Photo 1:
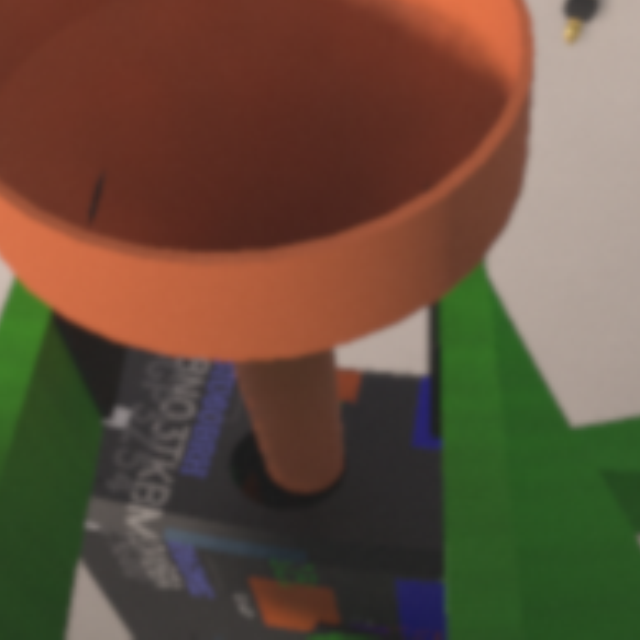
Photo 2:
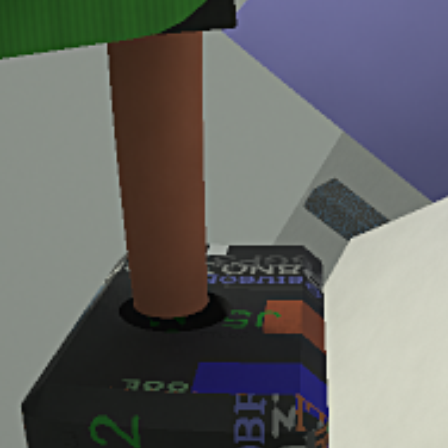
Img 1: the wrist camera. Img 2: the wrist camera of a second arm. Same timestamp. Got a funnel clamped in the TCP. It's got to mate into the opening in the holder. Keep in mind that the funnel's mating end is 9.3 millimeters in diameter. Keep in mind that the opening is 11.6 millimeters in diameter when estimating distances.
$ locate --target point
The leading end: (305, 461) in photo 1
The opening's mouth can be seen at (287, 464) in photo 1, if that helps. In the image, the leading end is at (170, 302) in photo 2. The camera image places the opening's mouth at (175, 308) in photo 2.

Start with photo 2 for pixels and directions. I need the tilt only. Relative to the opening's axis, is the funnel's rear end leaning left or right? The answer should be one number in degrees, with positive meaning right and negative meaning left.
-1
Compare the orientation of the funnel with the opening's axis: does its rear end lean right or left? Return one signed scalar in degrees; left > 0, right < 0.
1
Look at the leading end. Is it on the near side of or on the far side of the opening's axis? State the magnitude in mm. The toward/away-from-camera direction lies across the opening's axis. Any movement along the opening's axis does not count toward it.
near side, 1.9 mm
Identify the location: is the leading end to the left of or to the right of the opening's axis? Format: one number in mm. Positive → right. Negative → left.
-0.4
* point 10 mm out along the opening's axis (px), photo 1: (277, 421)
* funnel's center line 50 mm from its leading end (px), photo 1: (249, 162)
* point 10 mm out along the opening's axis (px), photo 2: (170, 216)
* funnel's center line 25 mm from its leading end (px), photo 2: (154, 52)
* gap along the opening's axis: 1.5 mm
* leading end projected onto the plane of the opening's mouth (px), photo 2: (171, 316)
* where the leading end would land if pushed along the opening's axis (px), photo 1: (306, 467)
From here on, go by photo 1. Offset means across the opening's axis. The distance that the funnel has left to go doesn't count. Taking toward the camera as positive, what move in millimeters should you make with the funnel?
-0.7 mm
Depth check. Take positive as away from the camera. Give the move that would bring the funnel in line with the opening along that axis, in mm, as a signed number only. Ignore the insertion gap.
+0.7
